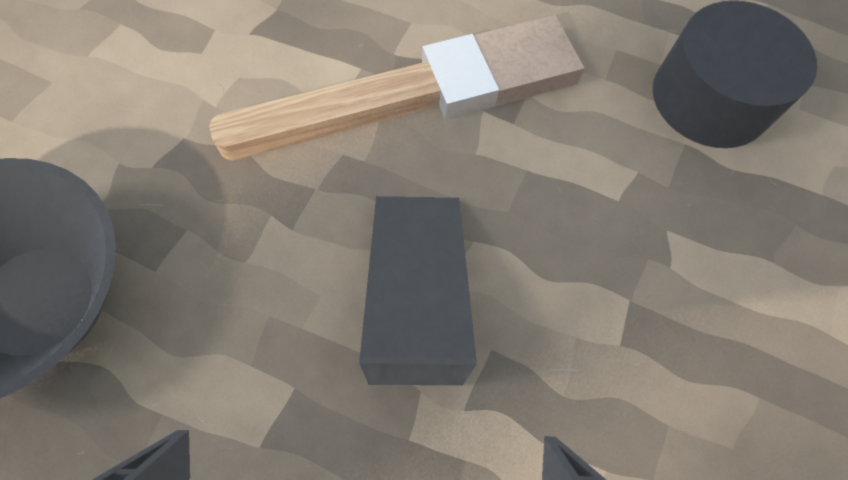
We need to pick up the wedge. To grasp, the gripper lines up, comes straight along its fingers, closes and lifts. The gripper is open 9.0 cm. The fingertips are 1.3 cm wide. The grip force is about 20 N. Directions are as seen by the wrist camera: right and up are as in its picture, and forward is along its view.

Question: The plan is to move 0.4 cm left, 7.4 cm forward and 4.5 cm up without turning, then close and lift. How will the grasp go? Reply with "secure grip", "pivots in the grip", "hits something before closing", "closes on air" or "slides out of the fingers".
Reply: secure grip

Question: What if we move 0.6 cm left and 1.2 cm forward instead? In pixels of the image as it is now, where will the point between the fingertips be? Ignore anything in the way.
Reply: (349, 439)

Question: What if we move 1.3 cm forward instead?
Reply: (372, 438)

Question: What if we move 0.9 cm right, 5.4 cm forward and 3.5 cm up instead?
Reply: (409, 297)
